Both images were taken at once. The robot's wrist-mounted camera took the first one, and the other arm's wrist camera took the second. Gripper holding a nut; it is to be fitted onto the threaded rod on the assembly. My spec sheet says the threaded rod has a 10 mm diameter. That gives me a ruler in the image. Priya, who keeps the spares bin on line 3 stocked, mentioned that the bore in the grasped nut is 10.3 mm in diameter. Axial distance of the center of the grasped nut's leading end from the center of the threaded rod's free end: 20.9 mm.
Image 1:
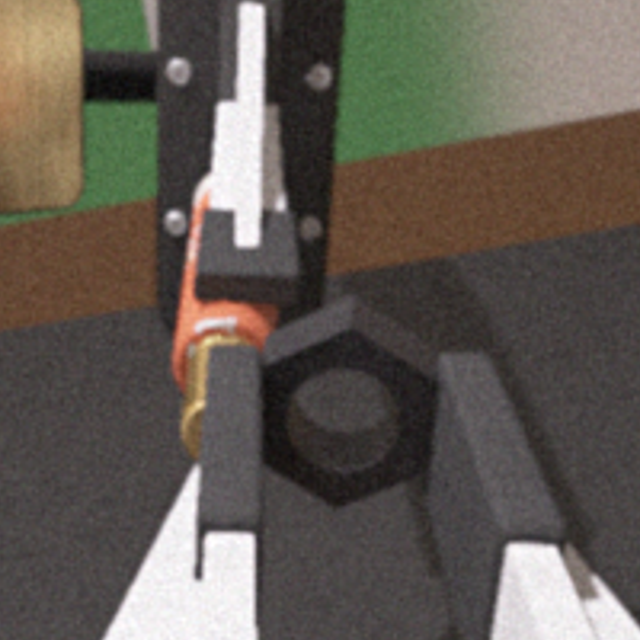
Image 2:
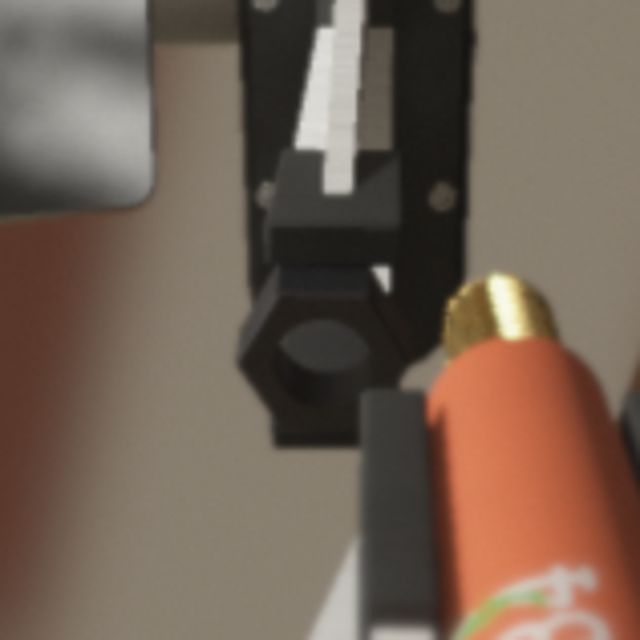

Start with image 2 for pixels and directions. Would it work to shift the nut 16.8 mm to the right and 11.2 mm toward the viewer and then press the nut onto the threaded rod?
Not yet. Swing the nut's rear end 6° away from the viewer, pivoting on its leading end. Then make that move, and slide it straight on.
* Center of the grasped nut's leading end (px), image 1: (346, 384)
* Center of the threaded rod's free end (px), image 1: (222, 434)
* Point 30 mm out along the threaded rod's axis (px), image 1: (216, 572)
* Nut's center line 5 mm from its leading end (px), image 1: (344, 405)
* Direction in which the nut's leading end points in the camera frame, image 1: [0.12, -0.44, 0.89]
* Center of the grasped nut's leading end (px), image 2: (323, 365)
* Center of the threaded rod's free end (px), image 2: (498, 327)
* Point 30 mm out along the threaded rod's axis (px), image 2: (479, 227)
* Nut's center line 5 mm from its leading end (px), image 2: (324, 343)
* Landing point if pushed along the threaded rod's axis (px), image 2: (315, 449)
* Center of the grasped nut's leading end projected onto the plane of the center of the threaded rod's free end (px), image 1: (332, 309)
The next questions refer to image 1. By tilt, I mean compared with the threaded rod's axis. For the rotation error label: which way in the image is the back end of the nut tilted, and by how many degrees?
Left, 6°
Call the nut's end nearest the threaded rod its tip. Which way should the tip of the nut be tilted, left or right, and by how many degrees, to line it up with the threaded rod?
Left, 6 degrees
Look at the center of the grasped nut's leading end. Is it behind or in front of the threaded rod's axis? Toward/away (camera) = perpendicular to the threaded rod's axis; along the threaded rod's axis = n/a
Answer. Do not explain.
In front
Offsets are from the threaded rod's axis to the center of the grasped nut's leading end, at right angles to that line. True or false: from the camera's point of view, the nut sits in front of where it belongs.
True
